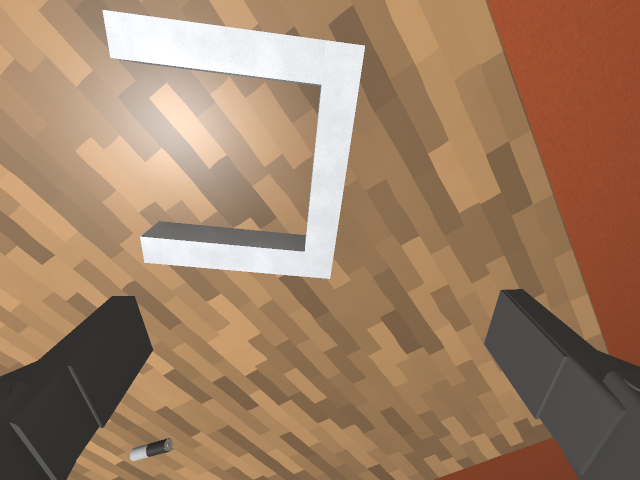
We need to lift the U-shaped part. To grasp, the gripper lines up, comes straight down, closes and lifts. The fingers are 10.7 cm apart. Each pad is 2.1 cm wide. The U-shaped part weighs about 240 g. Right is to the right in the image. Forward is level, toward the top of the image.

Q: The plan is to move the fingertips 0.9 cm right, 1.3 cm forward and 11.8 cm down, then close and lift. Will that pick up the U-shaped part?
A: No.

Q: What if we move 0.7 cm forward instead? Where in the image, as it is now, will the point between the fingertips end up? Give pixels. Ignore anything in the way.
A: [318, 303]

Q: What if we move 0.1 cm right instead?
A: [323, 321]

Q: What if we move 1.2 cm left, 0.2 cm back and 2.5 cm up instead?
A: [268, 399]

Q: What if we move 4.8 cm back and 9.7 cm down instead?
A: [317, 279]
